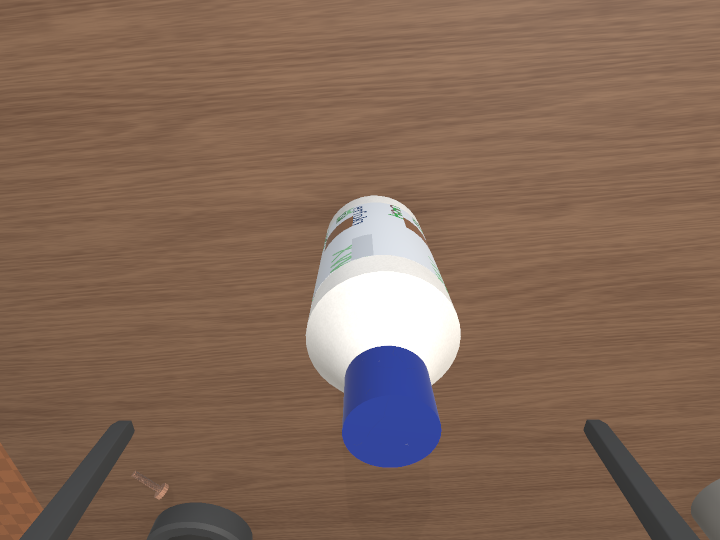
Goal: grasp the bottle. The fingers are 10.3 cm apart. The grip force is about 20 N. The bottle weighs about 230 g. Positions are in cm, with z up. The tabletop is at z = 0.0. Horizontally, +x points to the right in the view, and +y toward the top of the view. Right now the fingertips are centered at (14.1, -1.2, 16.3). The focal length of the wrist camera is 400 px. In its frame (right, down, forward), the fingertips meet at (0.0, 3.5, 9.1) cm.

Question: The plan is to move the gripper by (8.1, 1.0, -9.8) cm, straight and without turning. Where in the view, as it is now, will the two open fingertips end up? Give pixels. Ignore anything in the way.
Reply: (425, 234) and (660, 234)

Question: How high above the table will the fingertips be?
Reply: 6.5 cm

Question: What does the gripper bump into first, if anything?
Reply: The bottle

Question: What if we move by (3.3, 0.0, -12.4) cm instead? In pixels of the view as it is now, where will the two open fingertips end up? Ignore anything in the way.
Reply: (322, 236) and (524, 235)

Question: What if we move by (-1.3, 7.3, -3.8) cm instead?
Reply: (86, 71) and (524, 71)

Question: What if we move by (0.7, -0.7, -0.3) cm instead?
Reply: (176, 439) and (602, 438)

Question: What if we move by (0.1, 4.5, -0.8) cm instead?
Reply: (104, 226) and (622, 225)
